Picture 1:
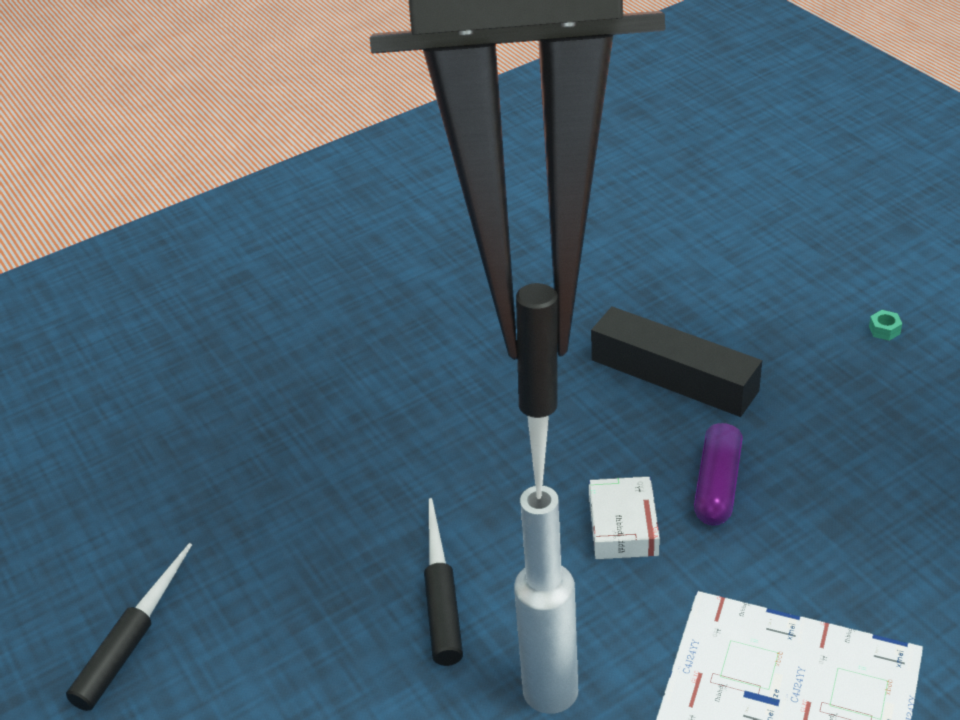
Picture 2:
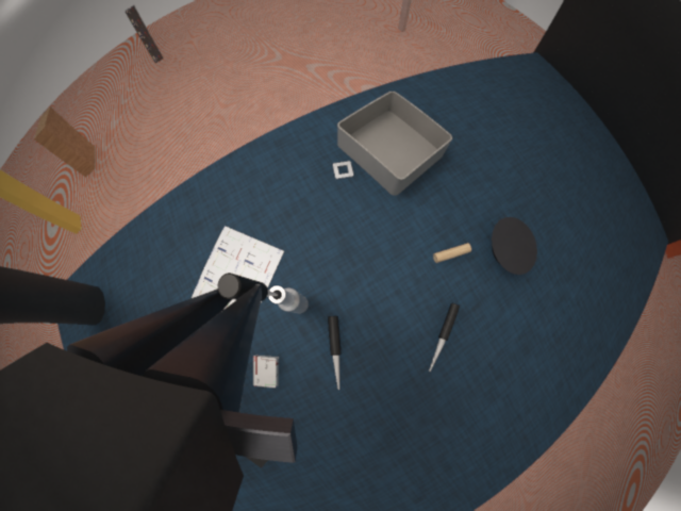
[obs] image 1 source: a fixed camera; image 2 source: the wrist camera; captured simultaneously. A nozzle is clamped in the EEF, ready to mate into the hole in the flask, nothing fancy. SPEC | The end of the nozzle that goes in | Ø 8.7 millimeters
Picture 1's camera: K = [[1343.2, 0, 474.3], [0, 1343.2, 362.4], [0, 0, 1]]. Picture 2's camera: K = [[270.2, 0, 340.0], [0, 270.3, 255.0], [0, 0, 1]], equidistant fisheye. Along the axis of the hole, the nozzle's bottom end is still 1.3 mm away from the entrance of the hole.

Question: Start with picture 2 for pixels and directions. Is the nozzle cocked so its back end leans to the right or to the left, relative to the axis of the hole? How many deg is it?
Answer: 2° left
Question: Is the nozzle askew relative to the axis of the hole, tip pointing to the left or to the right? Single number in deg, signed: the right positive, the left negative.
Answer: +2
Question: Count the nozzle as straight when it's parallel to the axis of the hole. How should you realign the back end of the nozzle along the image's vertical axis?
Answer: Tilt it up
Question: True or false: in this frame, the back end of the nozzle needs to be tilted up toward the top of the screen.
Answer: True
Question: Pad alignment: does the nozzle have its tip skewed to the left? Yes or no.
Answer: no
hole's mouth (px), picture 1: (539, 499)
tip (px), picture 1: (538, 497)
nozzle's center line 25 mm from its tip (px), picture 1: (538, 451)
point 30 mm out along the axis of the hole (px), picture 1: (536, 448)
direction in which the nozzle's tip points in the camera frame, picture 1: [0.04, 0.77, 0.63]
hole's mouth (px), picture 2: (276, 294)
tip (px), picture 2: (276, 294)
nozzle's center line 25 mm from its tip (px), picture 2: (268, 293)
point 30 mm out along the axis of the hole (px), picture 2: (268, 290)
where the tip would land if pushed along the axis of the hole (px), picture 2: (277, 294)
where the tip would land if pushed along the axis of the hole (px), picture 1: (539, 499)
